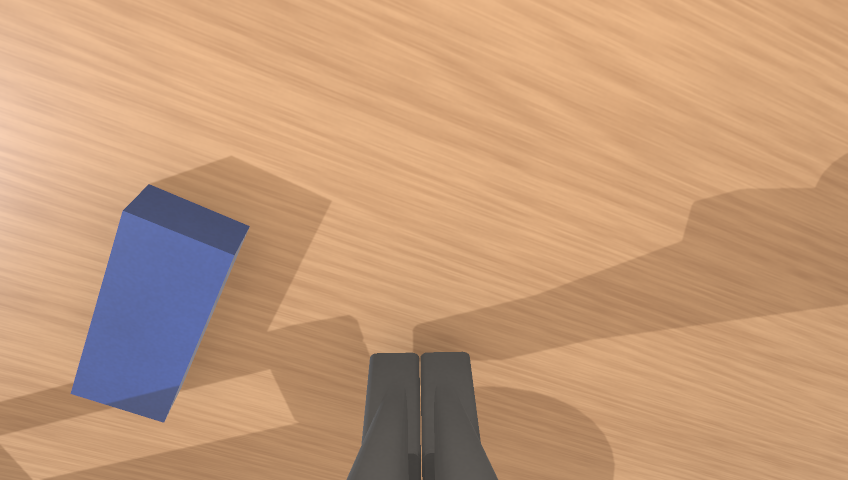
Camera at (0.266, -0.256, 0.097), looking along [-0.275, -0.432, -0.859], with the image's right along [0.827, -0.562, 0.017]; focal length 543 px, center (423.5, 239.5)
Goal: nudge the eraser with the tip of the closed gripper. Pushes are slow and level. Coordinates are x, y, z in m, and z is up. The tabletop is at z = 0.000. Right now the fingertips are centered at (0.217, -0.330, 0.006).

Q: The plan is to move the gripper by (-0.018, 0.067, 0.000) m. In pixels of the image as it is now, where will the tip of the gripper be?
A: (133, 192)

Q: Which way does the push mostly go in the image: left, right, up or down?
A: left

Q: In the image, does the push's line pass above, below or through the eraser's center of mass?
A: Above it

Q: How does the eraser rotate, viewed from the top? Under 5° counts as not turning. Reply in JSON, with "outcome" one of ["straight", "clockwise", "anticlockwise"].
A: {"outcome": "anticlockwise"}

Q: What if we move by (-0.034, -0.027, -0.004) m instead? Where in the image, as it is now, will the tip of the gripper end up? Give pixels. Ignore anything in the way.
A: (374, 471)

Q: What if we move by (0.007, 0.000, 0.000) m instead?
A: (447, 356)

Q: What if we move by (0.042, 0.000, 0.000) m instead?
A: (589, 282)
